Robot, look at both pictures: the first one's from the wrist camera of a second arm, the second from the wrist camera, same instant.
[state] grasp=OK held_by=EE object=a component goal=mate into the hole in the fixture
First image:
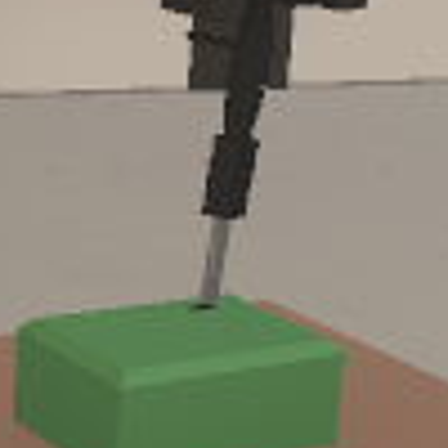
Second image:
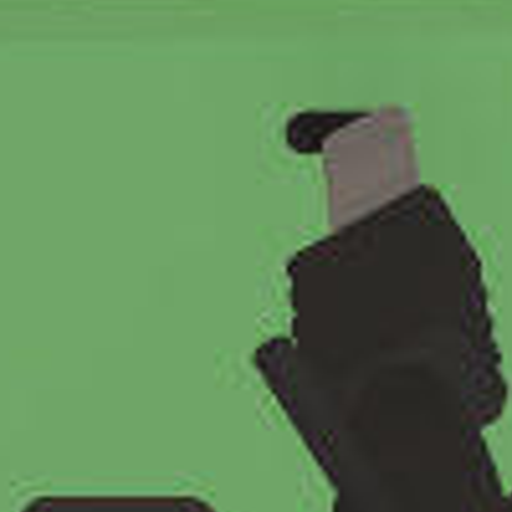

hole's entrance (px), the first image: (200, 307)
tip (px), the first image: (207, 302)
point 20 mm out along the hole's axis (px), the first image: (209, 192)
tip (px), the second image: (365, 134)
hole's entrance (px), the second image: (336, 132)
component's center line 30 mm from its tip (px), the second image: (406, 421)
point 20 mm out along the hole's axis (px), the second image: (312, 301)
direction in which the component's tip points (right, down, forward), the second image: [-0.15, -0.24, 0.96]
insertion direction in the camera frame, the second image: [-0.05, -0.22, 0.97]
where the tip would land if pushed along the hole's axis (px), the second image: (366, 129)
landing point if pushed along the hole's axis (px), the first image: (207, 306)

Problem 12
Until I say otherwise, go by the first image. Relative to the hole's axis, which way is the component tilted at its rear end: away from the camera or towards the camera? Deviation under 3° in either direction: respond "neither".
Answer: neither

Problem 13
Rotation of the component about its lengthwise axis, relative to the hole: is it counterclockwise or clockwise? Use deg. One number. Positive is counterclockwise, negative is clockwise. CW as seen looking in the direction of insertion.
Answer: 28

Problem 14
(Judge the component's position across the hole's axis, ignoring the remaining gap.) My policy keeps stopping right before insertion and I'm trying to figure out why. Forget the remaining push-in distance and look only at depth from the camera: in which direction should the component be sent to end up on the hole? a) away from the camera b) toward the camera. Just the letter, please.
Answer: b

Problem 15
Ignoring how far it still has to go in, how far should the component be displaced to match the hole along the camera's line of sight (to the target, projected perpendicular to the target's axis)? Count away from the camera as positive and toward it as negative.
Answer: -1.0 mm

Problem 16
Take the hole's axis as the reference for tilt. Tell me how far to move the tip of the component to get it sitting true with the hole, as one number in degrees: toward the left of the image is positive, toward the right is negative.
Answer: -5°

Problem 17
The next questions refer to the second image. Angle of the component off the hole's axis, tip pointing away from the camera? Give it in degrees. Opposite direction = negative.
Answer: -1
